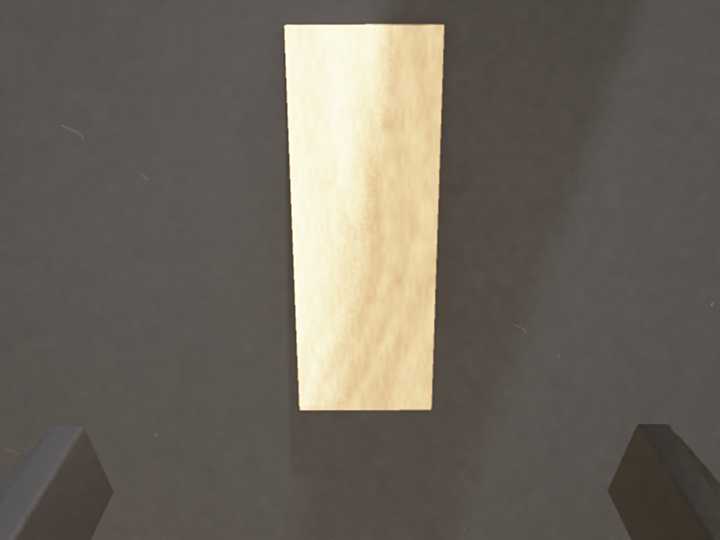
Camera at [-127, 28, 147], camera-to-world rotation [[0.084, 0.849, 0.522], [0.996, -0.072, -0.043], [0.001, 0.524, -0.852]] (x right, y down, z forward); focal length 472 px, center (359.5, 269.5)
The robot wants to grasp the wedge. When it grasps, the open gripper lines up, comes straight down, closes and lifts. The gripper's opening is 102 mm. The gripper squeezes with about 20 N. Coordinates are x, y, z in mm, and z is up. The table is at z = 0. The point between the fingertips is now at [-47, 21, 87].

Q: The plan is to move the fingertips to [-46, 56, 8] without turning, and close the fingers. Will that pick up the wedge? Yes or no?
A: No

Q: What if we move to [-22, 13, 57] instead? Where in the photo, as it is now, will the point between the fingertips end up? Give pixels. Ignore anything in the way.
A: [339, 426]

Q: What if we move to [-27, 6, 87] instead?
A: [298, 521]

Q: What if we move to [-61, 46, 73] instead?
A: [473, 351]

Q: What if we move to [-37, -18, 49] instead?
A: [223, 371]

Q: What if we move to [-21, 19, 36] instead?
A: [361, 373]

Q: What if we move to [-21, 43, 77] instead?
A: [460, 489]

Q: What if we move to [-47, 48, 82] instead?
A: [492, 431]
